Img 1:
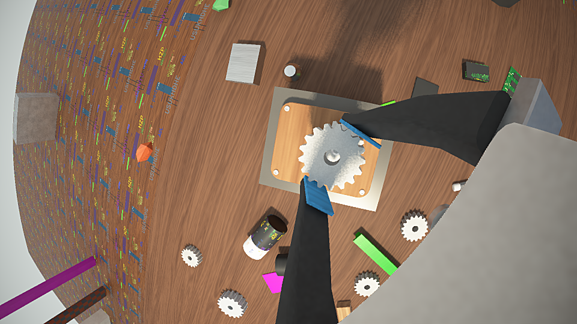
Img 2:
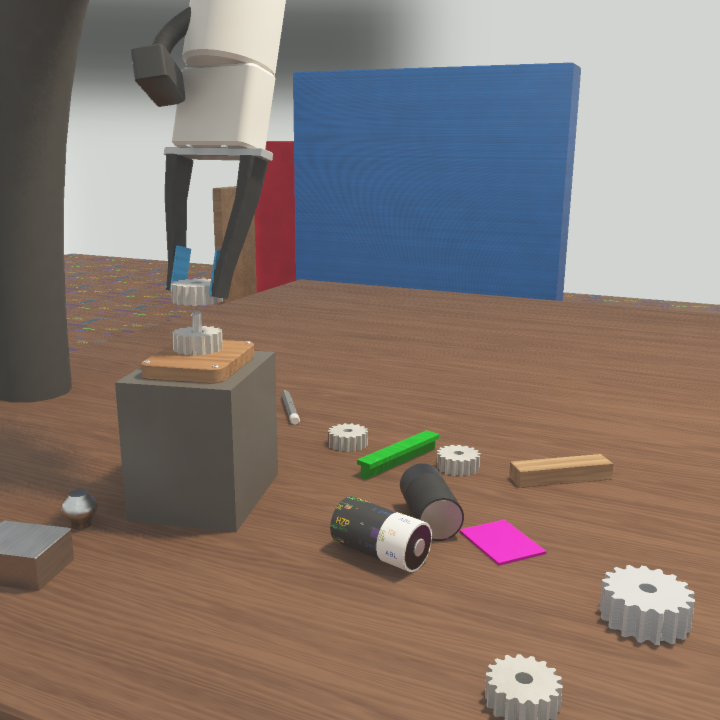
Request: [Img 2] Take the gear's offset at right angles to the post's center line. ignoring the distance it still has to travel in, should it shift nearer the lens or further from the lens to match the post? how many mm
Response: further from the lens, 1.8 mm
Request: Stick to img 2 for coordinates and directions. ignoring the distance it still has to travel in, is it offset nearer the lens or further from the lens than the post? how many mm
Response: nearer the lens, 1.8 mm
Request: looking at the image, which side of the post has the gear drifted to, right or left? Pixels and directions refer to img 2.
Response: right
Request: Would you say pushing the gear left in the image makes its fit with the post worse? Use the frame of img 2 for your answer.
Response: No
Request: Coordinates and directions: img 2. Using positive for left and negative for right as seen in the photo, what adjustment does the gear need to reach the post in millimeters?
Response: +1.2 mm
